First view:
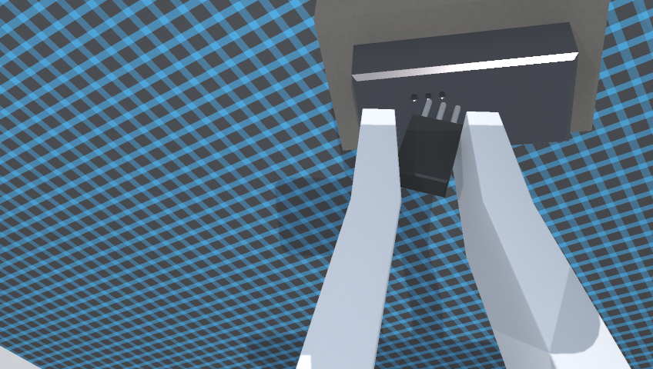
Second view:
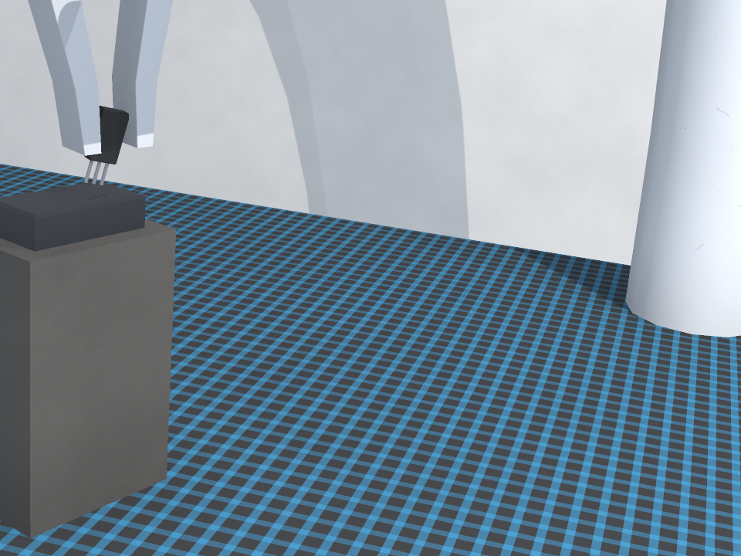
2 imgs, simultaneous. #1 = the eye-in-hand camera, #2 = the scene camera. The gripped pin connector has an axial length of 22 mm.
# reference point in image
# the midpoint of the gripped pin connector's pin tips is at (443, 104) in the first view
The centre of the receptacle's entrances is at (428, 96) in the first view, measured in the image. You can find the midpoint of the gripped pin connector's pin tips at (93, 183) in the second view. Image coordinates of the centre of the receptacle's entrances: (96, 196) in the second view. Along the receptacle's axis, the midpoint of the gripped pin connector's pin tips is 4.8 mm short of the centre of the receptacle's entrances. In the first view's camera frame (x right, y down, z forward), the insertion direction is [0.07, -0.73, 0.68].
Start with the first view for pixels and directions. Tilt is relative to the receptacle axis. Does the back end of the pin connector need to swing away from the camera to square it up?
Yes
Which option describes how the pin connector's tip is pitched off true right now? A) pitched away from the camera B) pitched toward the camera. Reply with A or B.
A
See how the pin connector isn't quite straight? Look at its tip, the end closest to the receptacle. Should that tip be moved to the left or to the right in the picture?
Left
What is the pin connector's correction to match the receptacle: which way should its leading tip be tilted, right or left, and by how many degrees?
Left, 12.3 degrees
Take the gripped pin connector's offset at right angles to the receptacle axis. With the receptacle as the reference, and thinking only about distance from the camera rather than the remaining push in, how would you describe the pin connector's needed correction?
Further from the camera
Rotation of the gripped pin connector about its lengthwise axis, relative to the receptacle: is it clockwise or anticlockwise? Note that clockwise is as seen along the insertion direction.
clockwise
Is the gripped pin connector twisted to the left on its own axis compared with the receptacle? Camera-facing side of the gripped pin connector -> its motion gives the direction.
no
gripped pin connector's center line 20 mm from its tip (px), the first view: (421, 175)
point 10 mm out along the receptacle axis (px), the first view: (430, 133)
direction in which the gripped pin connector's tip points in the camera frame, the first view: [0.30, -0.63, 0.72]
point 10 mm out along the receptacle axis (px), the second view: (97, 163)
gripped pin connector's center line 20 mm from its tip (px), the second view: (112, 116)
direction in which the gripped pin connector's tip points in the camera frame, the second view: [-0.32, 0.92, 0.21]
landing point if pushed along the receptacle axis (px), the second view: (93, 199)
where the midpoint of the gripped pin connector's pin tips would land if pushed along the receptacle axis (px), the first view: (442, 87)
